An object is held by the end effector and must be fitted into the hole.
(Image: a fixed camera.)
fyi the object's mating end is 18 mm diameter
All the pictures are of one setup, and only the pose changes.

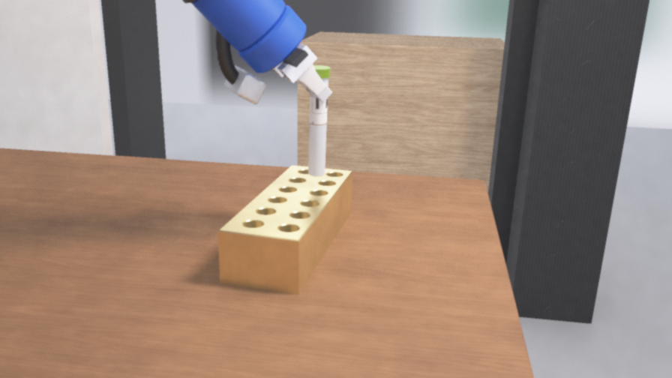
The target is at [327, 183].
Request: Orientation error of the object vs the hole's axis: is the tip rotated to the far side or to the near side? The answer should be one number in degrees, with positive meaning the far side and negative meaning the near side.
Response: 2
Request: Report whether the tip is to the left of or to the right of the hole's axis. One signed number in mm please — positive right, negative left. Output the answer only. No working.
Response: -11.5
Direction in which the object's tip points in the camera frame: [-0.04, 0.93, 0.37]

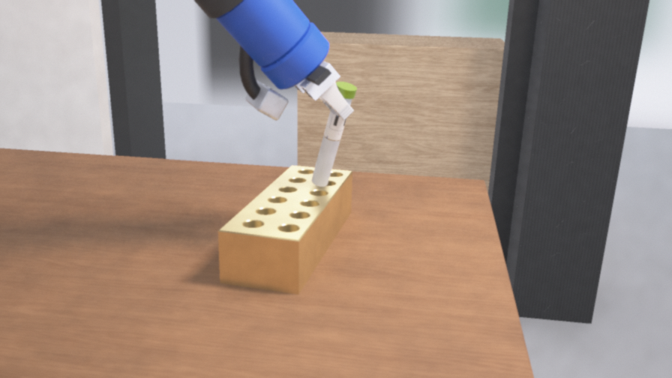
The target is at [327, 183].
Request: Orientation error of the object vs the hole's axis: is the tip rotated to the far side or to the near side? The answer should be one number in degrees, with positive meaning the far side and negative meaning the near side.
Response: 11
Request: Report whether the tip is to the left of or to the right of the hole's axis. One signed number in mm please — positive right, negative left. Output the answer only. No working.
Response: -8.6
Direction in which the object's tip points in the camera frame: [-0.25, 0.84, 0.49]

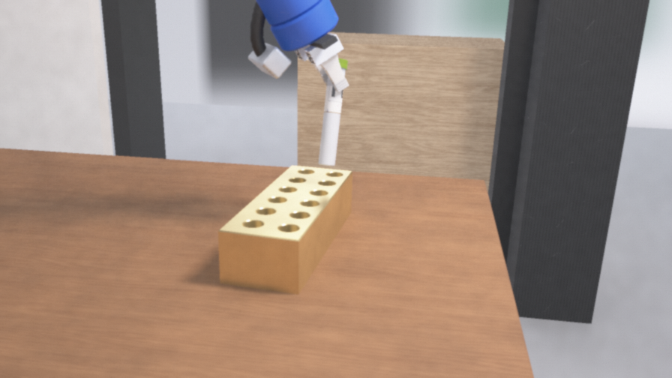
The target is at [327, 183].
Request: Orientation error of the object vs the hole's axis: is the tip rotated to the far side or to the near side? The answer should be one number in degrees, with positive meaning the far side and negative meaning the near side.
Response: -17
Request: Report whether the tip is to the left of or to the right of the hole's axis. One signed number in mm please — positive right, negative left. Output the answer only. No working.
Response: -1.1
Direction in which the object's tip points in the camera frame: [-0.11, 0.99, 0.04]

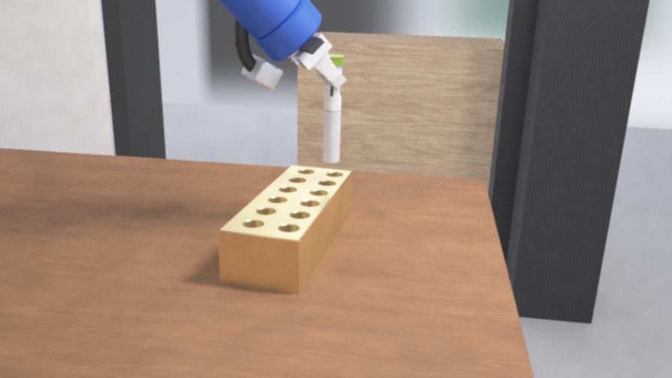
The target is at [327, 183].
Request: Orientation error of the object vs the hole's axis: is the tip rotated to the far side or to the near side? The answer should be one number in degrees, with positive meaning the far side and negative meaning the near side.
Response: 0
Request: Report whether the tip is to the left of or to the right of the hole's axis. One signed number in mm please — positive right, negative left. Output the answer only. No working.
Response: 4.1
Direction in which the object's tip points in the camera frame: [-0.02, 0.94, 0.33]

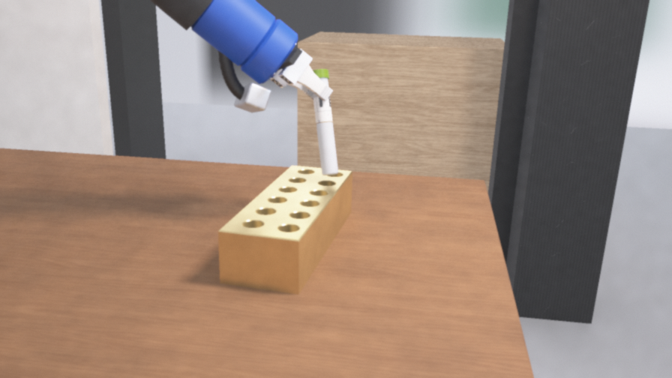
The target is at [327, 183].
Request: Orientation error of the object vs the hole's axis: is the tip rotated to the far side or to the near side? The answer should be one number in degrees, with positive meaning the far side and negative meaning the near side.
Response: -20
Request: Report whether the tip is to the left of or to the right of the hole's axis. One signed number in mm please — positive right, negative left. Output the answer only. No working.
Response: 3.3
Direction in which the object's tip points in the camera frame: [0.11, 0.99, -0.02]

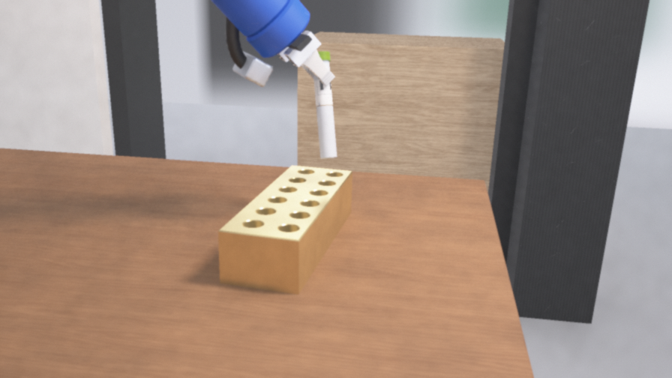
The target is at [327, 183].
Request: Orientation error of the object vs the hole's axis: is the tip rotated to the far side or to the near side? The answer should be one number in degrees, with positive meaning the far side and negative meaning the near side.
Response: -17
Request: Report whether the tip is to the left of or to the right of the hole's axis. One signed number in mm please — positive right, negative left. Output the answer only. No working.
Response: 1.4
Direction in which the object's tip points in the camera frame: [0.08, 1.00, 0.04]

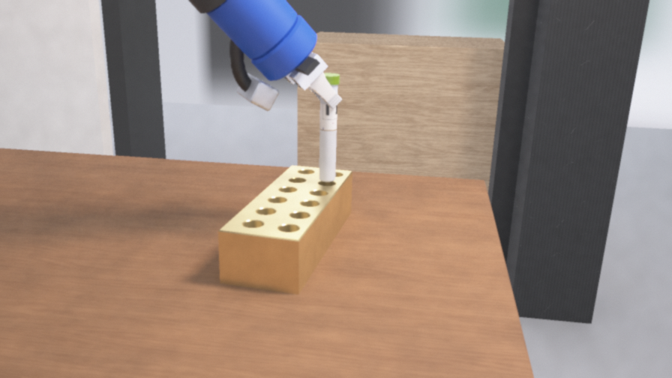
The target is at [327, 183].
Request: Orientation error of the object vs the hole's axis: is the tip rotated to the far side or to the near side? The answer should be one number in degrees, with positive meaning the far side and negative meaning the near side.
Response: 0
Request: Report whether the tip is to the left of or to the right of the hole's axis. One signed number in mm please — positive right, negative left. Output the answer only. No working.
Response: 0.0
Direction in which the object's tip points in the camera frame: [-0.02, 0.94, 0.33]

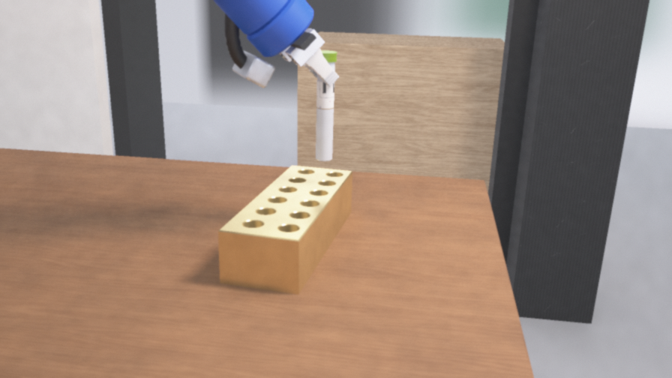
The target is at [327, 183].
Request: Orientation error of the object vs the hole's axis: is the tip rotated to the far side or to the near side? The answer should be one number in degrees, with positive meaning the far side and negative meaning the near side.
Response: 1
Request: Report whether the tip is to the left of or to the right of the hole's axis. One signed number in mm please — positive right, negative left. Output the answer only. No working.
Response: -3.9
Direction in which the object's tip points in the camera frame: [-0.03, 0.94, 0.34]
